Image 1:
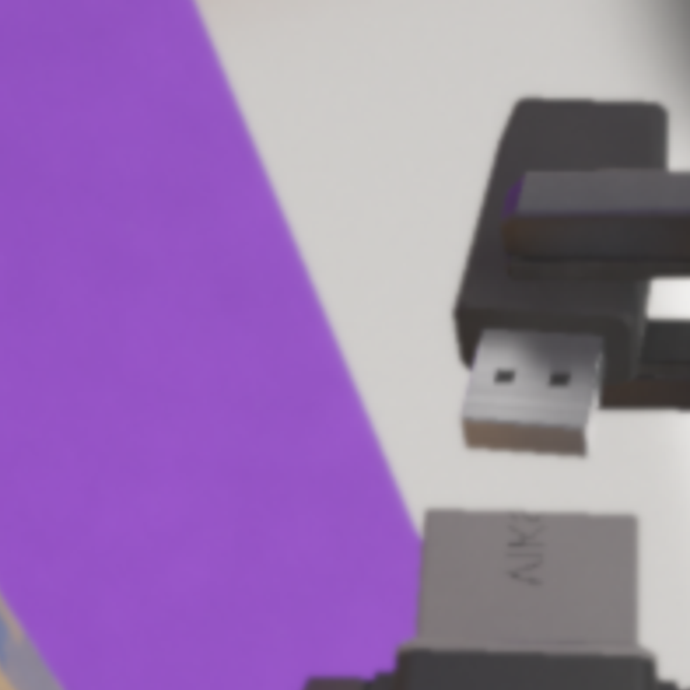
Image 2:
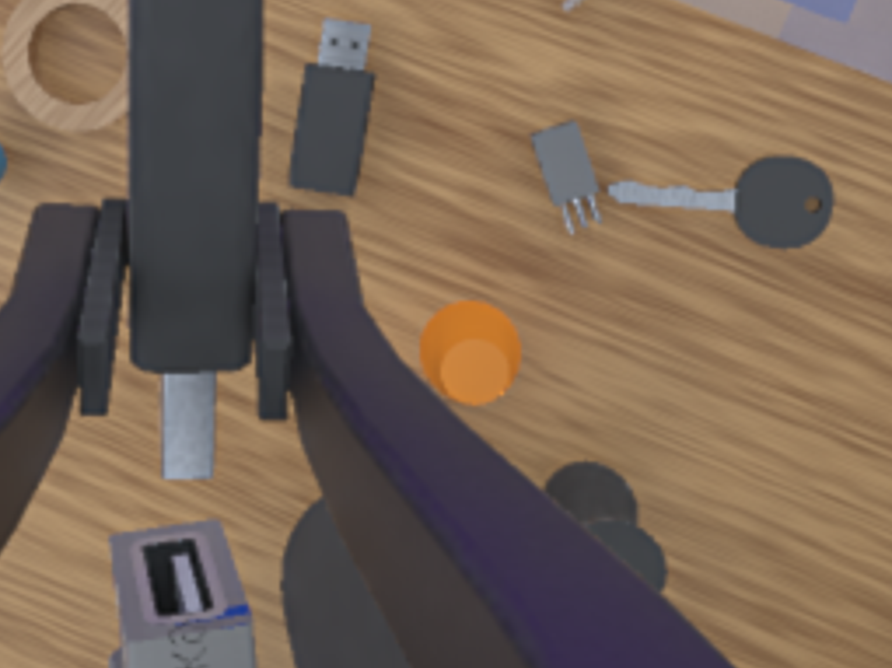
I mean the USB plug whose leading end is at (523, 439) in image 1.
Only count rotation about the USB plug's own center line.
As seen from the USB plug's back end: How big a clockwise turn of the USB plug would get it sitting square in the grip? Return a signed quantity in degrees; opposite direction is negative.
4
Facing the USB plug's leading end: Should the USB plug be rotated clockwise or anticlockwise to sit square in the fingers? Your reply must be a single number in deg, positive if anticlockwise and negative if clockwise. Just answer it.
4
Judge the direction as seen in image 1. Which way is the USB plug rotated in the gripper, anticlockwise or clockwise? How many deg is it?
4° clockwise
